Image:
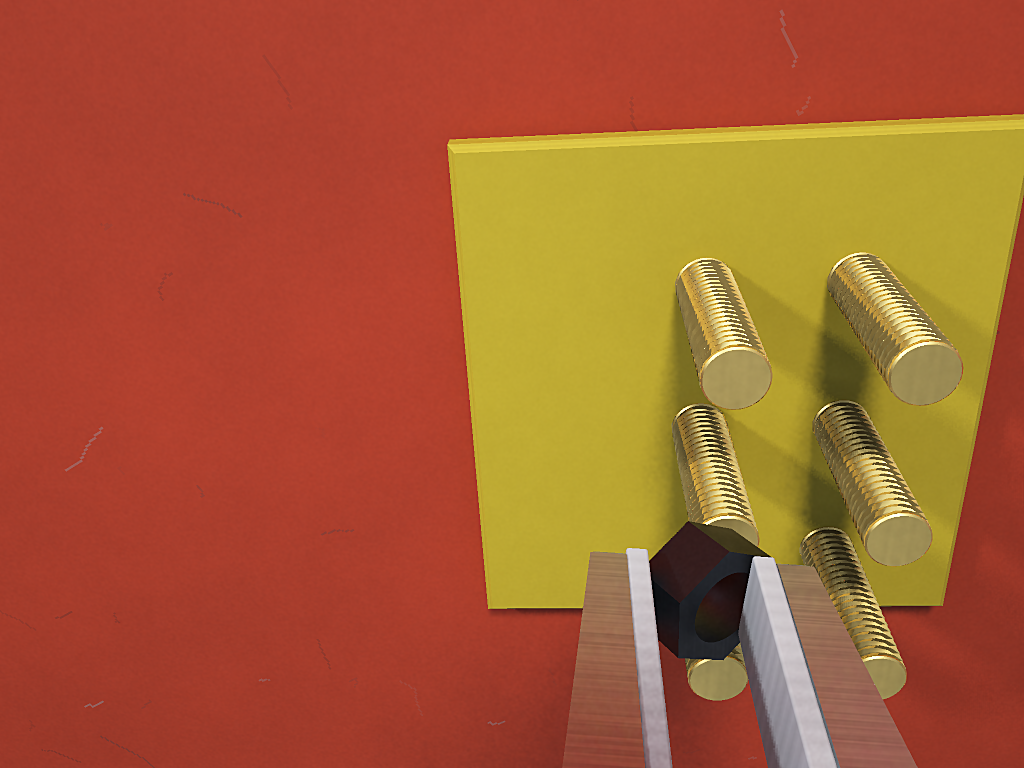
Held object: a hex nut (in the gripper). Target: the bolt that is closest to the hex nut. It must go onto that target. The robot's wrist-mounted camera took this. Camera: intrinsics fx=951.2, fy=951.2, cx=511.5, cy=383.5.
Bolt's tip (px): [726, 543]
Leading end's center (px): [684, 574]
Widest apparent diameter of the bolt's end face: 66 px
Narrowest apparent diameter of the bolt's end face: 52 px
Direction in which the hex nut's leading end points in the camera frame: [-0.51, -0.37, 0.78]
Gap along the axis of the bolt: 0.0069 m
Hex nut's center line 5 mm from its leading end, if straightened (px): [689, 604]
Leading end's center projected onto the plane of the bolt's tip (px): [678, 536]

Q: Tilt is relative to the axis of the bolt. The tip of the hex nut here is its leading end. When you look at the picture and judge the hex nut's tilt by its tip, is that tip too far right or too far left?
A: The tip is too far left.

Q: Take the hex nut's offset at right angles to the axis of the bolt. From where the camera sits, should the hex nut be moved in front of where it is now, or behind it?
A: behind

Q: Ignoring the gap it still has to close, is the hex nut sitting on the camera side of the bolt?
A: Yes
